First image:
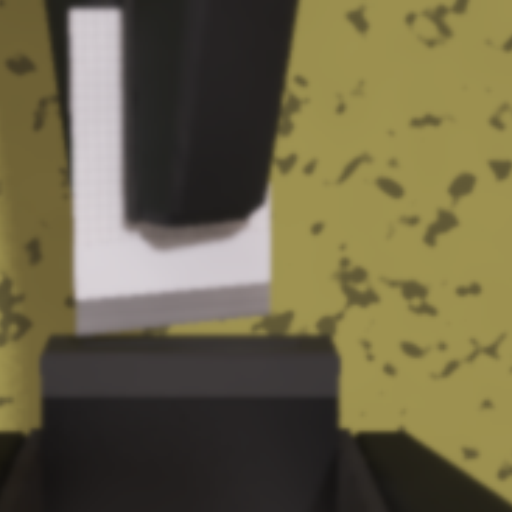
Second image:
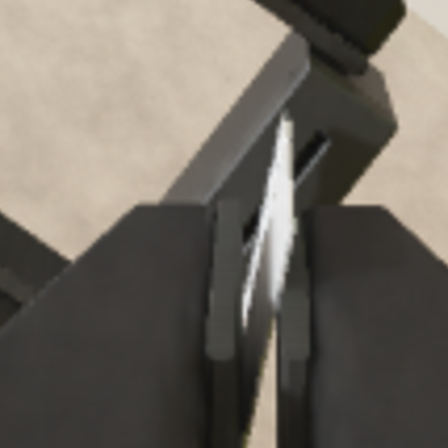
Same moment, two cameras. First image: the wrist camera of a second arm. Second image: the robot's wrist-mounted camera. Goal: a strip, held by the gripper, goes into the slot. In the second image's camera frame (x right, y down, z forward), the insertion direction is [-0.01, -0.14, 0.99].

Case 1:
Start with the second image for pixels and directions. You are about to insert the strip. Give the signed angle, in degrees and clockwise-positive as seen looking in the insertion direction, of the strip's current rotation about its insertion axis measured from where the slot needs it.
-25°
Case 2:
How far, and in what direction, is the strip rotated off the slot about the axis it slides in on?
25 degrees counterclockwise
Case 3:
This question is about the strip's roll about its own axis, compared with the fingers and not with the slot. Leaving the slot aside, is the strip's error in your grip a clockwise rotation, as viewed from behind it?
Yes
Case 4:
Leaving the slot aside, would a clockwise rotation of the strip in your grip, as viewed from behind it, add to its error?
Yes
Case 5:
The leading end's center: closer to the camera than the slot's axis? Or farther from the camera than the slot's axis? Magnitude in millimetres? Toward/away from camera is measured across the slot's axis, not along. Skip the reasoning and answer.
0.8 mm closer
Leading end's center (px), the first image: (175, 324)
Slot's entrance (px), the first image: (190, 343)
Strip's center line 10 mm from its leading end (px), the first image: (175, 237)
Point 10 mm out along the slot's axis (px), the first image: (190, 256)
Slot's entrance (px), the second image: (237, 248)
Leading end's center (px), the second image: (257, 246)
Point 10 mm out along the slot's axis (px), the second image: (235, 285)
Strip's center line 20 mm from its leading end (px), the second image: (256, 326)
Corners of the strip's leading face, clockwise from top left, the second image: (282, 115), (288, 116), (232, 374), (226, 373)
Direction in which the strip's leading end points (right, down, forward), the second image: [-0.01, -0.14, 0.99]
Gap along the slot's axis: 2.0 mm
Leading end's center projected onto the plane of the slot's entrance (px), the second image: (257, 239)
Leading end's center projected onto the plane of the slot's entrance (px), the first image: (175, 341)
